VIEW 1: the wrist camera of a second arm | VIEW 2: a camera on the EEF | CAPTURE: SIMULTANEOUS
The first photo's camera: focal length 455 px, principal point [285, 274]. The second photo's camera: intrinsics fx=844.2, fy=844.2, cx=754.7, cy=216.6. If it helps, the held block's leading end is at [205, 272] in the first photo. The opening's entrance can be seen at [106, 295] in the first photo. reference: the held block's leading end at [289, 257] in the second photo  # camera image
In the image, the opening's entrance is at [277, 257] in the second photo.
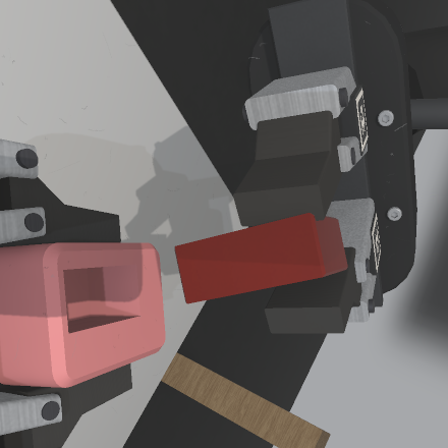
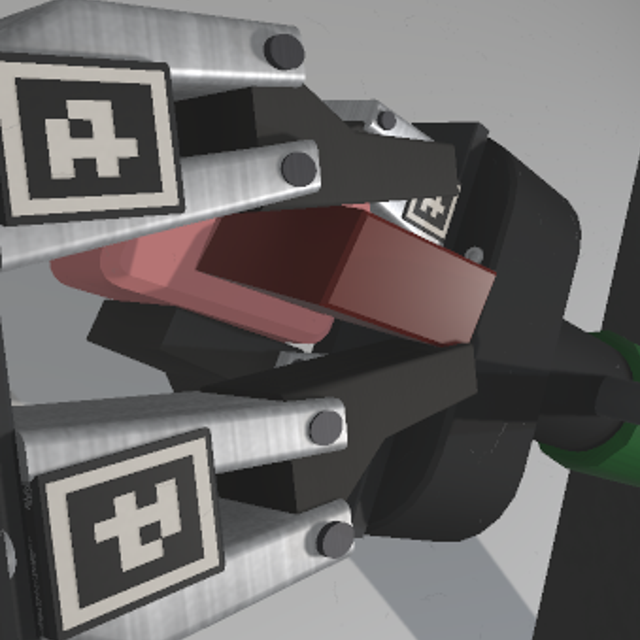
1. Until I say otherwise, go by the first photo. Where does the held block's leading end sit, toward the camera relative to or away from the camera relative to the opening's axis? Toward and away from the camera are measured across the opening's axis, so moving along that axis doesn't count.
away
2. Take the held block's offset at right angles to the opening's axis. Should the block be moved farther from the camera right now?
No
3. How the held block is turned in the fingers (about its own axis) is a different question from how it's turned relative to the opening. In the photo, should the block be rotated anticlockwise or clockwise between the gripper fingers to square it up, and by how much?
It should be rotated 27.9° anticlockwise between the fingers.
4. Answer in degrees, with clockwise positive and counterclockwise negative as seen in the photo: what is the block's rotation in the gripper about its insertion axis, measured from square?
+27.9°
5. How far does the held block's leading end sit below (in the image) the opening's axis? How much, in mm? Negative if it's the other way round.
-5
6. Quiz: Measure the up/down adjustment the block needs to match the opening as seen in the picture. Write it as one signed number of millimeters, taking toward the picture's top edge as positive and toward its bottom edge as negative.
-5 mm
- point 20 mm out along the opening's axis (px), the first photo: [170, 293]
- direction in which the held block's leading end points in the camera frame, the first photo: [-0.92, 0.19, 0.33]
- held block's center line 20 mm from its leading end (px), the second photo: [356, 272]
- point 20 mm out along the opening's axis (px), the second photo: [340, 256]
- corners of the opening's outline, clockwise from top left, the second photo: [225, 194], [348, 247], [324, 315], [193, 269]
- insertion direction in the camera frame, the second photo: [-0.87, 0.04, 0.49]
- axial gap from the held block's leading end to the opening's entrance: 24 mm
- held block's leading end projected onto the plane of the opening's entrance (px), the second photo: [213, 259]
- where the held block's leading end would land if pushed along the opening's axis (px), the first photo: [132, 275]
